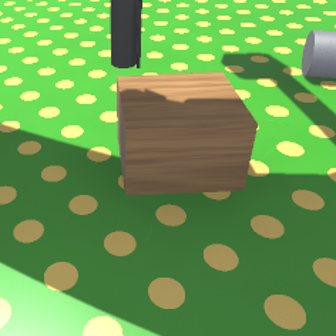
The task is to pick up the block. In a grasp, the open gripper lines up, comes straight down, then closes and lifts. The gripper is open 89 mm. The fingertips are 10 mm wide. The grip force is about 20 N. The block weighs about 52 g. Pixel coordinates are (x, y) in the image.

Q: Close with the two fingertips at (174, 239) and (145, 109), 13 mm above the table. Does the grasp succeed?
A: Yes.
